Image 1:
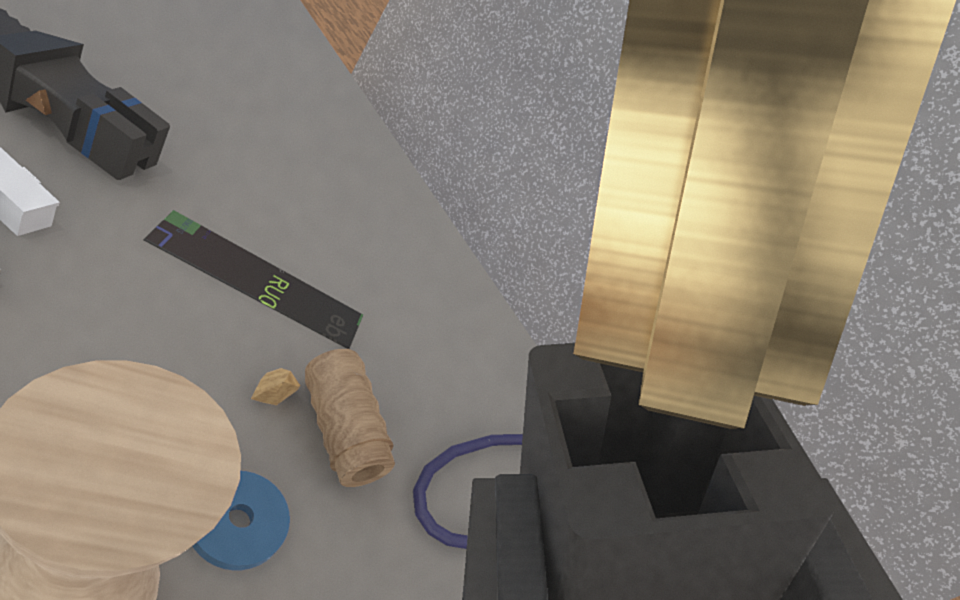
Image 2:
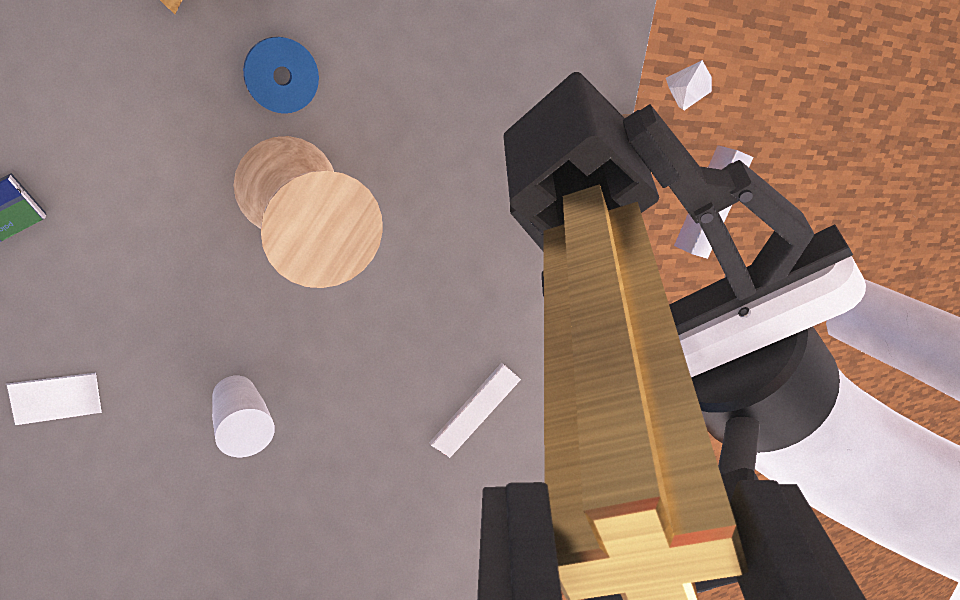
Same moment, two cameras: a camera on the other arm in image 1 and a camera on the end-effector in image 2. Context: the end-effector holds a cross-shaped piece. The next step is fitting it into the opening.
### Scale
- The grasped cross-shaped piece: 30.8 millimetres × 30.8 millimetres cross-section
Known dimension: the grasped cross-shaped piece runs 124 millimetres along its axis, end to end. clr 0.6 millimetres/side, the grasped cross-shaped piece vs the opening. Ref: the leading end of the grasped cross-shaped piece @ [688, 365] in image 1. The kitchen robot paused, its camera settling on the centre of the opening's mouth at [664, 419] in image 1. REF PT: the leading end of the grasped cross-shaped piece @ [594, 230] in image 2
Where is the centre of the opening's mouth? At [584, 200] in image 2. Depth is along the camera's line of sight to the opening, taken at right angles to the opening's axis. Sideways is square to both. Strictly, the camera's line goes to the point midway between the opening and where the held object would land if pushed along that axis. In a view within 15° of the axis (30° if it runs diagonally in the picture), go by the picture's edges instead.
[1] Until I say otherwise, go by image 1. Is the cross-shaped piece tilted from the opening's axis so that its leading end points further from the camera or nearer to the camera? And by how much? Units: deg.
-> 16 degrees nearer

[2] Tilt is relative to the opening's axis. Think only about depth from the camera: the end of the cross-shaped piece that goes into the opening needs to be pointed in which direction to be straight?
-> Away from the camera

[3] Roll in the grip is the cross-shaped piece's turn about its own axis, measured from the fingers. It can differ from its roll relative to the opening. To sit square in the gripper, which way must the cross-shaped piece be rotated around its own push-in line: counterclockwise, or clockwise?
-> It must be rotated clockwise, by 22 degrees.

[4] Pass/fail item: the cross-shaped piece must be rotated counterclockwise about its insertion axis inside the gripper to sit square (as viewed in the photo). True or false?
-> False

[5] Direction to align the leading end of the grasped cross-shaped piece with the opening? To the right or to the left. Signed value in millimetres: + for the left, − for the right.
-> 1.1

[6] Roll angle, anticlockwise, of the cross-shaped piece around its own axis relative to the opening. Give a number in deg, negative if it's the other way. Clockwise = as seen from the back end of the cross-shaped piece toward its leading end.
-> -24

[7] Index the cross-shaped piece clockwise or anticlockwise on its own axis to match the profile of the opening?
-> anticlockwise

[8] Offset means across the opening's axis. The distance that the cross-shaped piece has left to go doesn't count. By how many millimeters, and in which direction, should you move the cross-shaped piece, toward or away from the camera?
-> 1.8 mm away from the camera

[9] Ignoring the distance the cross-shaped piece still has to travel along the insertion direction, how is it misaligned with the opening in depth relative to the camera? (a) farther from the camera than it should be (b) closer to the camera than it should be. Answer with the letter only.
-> b

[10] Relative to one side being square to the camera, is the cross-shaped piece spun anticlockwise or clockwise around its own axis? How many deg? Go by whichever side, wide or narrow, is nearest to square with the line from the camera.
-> 6 degrees anticlockwise
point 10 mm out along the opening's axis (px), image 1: [677, 374]
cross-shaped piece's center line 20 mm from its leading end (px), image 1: [721, 227]
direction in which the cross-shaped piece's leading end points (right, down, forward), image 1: [-0.08, 0.91, 0.40]
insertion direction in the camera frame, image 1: [-0.01, 0.78, 0.63]
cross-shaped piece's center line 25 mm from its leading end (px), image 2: [600, 268]
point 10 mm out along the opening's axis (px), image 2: [588, 219]
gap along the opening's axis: 13.8 mm
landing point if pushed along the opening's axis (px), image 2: [588, 203]
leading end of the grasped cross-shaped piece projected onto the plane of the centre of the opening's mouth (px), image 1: [669, 430]
